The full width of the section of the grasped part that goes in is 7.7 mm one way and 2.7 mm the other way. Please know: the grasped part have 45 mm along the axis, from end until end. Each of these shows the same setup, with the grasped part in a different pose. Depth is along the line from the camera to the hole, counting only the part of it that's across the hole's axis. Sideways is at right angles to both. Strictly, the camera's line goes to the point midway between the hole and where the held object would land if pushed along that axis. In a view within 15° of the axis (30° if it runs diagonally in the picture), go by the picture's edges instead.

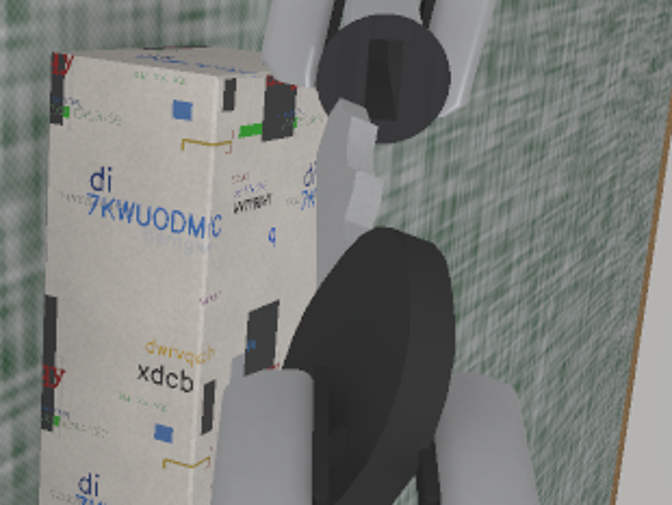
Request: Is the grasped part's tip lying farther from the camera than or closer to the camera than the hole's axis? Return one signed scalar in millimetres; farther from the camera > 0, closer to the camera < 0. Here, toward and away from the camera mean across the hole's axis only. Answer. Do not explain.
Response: -0.5
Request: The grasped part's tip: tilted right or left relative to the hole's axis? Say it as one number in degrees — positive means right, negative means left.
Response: +2.2
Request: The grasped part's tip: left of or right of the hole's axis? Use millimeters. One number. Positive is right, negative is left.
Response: -3.9
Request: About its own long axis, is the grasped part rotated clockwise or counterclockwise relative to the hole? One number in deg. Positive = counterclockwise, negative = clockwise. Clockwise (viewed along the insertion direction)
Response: -23.8
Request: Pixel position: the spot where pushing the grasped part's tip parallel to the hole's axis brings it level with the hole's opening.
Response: x=345, y=79

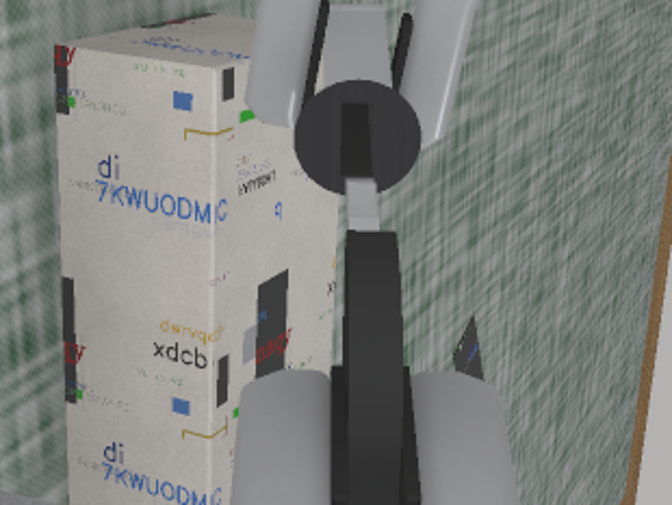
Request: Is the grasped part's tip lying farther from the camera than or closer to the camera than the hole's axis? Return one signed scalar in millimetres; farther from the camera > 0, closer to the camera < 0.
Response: 0.0
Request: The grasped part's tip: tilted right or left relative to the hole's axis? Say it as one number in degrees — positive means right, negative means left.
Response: 0.0
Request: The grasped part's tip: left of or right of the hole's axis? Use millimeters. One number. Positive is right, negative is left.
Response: 0.0
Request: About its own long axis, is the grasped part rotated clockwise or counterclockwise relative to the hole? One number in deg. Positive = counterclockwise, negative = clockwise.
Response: 0.0
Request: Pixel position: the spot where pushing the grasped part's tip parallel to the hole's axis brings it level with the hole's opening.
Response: x=357, y=139

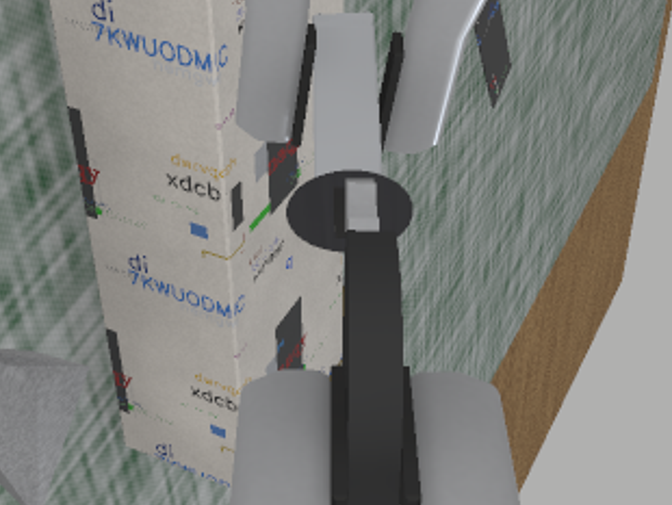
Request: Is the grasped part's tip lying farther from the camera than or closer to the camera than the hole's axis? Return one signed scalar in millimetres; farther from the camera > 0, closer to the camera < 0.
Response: -9.3
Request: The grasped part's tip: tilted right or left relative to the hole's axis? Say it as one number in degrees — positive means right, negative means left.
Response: 0.0
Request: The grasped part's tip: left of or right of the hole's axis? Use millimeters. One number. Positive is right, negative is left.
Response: +1.1
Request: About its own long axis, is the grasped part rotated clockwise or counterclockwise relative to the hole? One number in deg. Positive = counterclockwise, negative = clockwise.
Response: -3.1
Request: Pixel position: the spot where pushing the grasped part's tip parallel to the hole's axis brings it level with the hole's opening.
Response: x=358, y=153

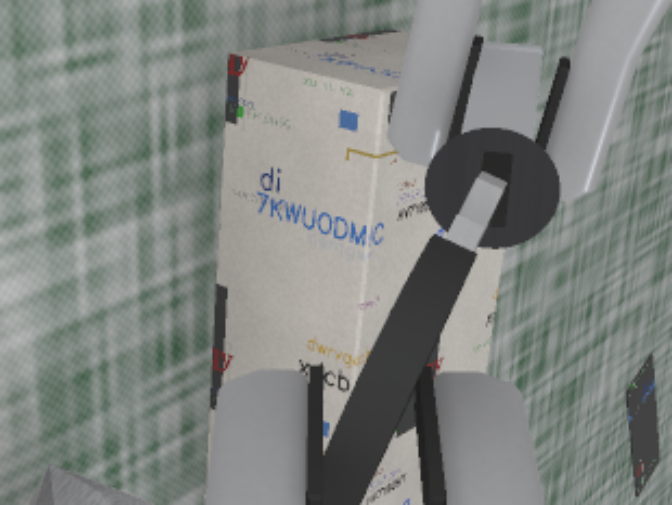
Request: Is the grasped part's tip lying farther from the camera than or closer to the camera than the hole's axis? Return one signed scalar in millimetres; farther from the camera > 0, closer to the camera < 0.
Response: -2.4
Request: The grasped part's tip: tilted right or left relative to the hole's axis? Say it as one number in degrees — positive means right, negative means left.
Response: +9.2
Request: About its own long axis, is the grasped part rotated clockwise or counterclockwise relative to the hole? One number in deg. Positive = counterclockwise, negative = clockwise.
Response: -16.6
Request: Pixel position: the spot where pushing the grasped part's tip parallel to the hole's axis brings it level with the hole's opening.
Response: x=493, y=168

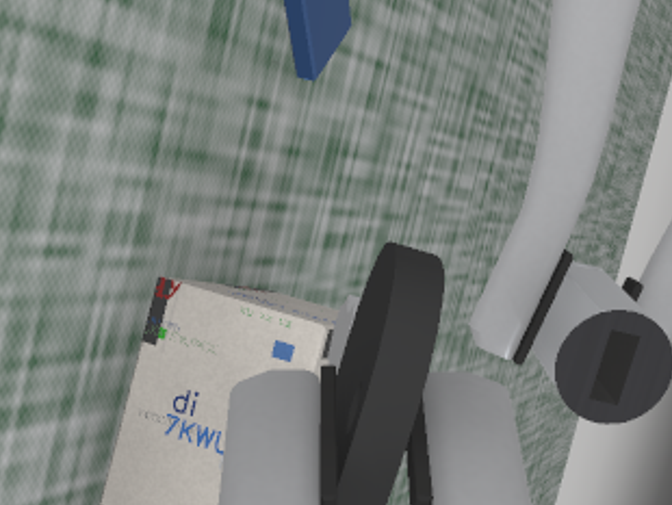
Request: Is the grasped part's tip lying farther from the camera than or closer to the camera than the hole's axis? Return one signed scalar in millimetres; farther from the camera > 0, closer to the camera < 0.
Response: -22.7
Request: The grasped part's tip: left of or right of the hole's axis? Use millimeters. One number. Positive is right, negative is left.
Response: -22.4
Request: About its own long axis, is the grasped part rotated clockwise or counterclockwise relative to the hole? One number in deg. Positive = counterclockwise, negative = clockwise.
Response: -2.7
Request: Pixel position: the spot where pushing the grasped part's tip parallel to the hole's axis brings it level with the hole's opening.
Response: x=344, y=297

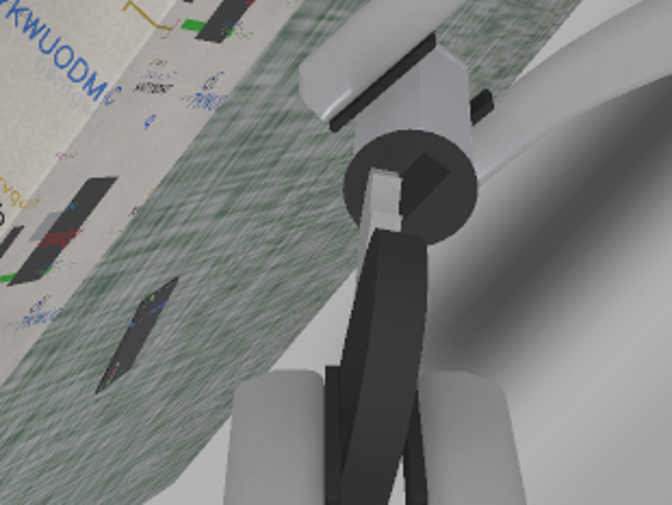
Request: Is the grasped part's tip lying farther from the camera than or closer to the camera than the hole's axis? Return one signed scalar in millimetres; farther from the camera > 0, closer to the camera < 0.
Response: -2.3
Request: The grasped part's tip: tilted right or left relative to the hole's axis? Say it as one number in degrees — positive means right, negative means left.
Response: 0.0
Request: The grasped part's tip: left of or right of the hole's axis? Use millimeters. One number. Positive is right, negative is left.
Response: -2.9
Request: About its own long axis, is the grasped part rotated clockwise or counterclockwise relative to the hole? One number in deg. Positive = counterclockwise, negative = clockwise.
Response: +26.6
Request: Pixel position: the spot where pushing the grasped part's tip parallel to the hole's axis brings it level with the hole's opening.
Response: x=382, y=169

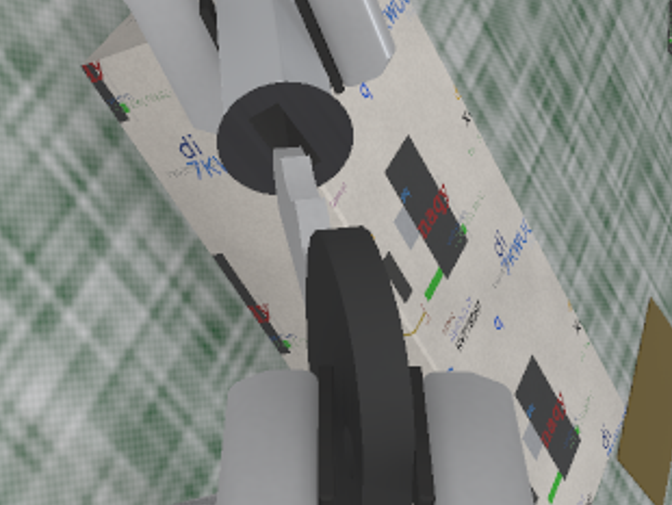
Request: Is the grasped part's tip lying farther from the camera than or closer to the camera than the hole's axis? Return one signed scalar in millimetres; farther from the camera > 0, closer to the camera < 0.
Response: -0.4
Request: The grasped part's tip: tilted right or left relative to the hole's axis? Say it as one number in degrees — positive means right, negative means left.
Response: -5.0
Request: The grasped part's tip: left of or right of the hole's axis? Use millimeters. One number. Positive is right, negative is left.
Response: -0.1
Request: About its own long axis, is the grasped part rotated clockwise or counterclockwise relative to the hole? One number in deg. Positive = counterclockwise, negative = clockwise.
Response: -31.6
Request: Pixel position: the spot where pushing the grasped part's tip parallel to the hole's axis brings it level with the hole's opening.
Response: x=284, y=137

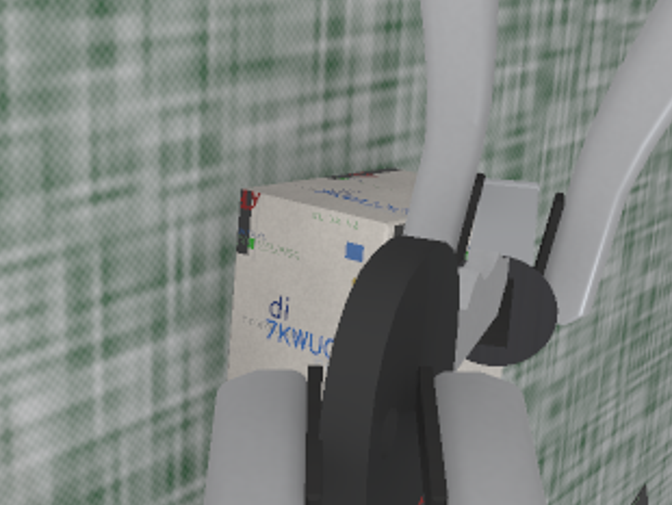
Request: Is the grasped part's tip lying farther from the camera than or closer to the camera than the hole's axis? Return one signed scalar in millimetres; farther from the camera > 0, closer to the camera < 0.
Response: -9.4
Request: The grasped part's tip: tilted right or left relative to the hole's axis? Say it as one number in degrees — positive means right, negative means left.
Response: +10.9
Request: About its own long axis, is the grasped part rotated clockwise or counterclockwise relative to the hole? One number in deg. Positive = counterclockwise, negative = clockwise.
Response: 0.0
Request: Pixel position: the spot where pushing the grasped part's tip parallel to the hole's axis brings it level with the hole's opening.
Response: x=500, y=233
